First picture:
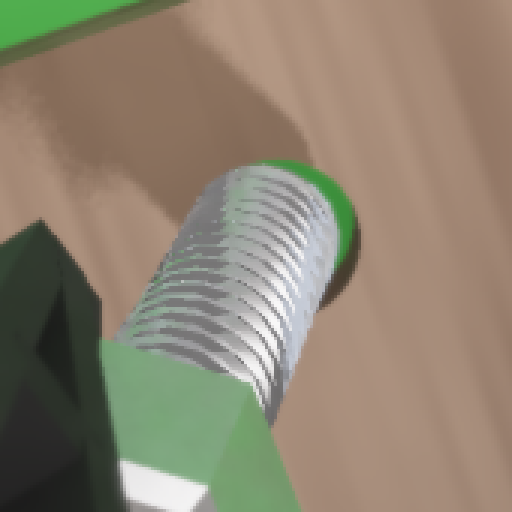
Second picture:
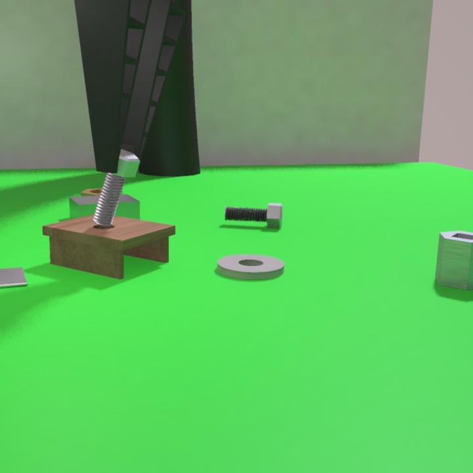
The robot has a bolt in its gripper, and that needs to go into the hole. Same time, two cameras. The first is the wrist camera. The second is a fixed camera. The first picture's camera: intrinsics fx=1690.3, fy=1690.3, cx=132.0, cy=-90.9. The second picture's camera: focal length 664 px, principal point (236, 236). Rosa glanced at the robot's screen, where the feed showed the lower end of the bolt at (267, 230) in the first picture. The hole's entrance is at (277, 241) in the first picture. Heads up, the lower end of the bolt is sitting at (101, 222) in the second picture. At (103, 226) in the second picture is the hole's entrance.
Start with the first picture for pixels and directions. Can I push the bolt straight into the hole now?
Not yet. Swing the bolt's back end 17 deg right and 8 deg to the near side, pivoting on its leading end. Shift the bolt 0.6 mm right and 1.9 mm to the far side. Then guide it straight in.
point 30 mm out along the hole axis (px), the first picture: (306, 383)
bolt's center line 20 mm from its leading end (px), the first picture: (201, 363)
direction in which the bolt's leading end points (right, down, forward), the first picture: [0.29, -0.28, 0.92]
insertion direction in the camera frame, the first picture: [0.02, -0.10, 0.99]
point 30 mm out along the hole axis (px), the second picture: (102, 178)
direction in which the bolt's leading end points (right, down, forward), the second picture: [-0.34, 0.89, 0.31]
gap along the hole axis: 2.9 mm
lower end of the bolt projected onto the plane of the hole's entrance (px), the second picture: (102, 227)
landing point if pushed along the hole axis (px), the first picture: (265, 219)

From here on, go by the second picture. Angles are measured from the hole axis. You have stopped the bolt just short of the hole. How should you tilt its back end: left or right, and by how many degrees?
Left, 17°
